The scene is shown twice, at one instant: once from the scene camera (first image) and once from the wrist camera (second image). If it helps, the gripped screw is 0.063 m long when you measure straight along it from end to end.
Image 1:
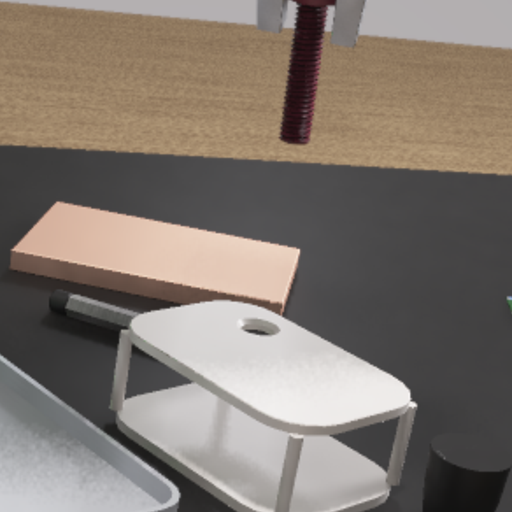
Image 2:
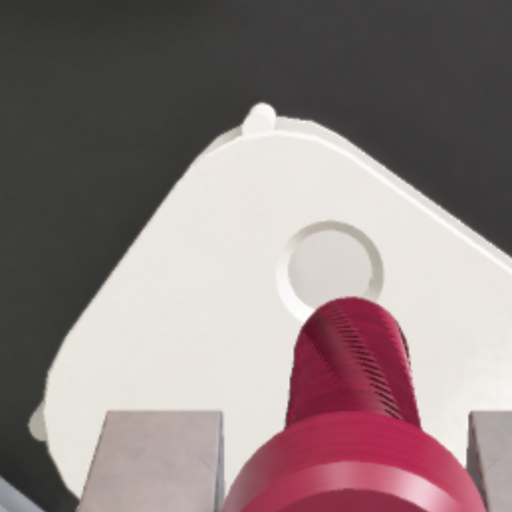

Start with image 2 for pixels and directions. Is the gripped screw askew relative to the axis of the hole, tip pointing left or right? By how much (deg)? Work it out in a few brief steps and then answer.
Tip at [351, 350]
30 mm back along its center line: [352, 443]
If it were straight, that would be at [366, 432]
The difference has a component of 14.2 px left
At about 11.99 px/mm, that's 14.2 / 11.99 = 1.2 mm
Its back end leans asin(1.2 / 30) = 2° that way, so its tip points right
So: Right, 2°

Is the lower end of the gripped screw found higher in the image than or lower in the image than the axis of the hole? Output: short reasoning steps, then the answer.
Tip at [351, 350], hole at [330, 274]
Gap along the axis ≈ 73.7 mm
Pushed straight in, it lands at [331, 245]
Its miss has a component of 29.7 px up in the image
Scale that way ≈ 6.35 px/mm
Offset = 29.7 / 6.35 = 4.7 mm
So: Higher

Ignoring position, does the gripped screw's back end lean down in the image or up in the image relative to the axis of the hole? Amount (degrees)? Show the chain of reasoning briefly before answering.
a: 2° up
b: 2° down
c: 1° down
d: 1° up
Tip at [351, 350]
30 mm back along its center line: [352, 443]
If it were straight, that would be at [366, 432]
The difference has a component of 11.7 px down in the image
At about 12.07 px/mm, that's 11.7 / 12.07 = 1.0 mm
Its back end leans asin(1.0 / 30) = 2° that way, so its tip points up in the image
So: b

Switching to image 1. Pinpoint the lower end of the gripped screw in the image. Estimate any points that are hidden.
[294, 140]

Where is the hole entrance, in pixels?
[258, 326]

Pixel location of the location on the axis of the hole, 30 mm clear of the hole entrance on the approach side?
[271, 254]

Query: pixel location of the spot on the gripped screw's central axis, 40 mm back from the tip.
[308, 33]

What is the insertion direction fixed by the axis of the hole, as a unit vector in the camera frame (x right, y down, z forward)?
[-0.15, 0.92, 0.37]

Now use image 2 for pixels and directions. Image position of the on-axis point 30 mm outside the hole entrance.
[336, 312]

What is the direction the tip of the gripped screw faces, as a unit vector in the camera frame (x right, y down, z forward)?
[0.04, 0.00, 1.00]

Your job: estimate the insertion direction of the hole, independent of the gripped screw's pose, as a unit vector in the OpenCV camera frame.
[0.00, 0.04, 1.00]

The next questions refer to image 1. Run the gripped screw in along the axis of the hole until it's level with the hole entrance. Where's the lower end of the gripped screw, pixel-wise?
[261, 322]

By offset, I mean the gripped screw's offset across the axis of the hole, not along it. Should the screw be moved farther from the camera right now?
No

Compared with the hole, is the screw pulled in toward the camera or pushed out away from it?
Pushed out

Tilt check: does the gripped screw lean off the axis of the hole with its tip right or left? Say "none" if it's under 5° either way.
none

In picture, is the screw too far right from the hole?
Yes

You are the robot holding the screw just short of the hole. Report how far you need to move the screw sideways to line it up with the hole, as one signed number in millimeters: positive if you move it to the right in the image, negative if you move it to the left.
-0.8 mm
